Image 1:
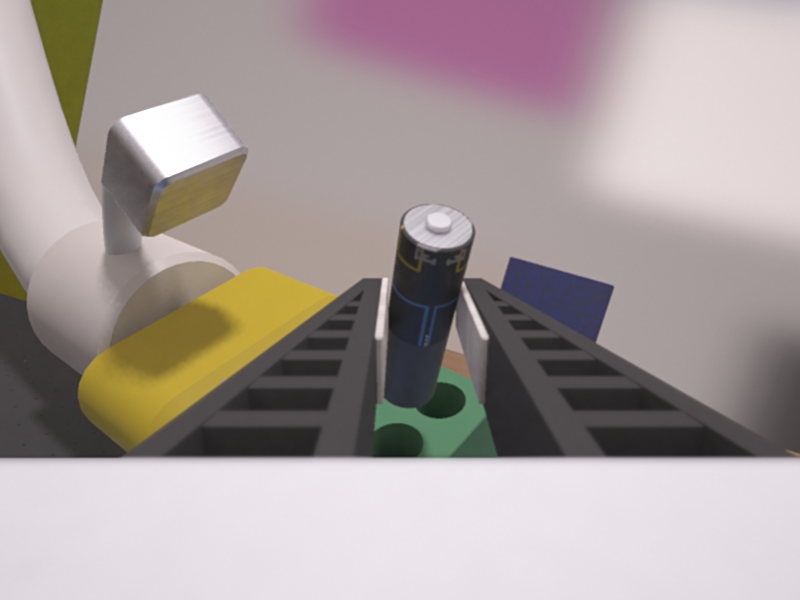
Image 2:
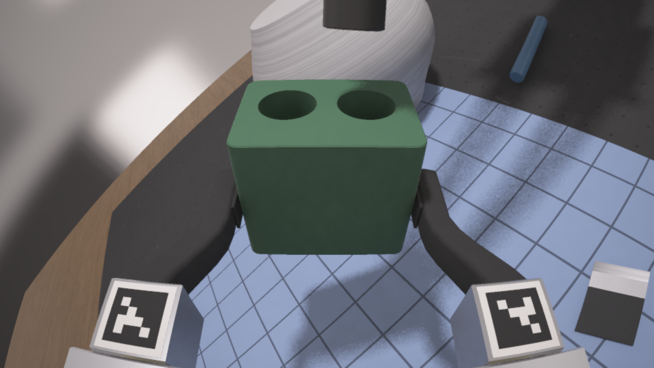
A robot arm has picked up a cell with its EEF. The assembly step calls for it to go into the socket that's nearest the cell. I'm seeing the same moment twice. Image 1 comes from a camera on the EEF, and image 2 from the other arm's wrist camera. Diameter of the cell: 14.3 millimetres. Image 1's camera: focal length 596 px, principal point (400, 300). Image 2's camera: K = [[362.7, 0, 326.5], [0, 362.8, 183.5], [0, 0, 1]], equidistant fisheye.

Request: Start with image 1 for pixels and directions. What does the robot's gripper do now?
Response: Swing the cell's tail end 10 degrees left and 12 degrees away from the camera, pivoting on its tip. Move the cell 4.3 mm left and 1.1 mm toward the camera. Then guide it straight in.
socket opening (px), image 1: (395, 443)
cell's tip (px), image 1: (406, 385)
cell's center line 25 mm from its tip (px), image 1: (420, 316)
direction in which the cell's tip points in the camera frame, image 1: [-0.11, 0.70, 0.71]
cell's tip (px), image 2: (353, 29)
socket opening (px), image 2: (366, 104)
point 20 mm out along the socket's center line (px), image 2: (371, 28)
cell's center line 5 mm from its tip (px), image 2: (354, 7)
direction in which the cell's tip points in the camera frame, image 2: [-0.03, 0.89, 0.46]
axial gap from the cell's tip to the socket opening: 18.9 mm
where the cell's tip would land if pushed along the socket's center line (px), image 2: (350, 99)
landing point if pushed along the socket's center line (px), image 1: (411, 438)
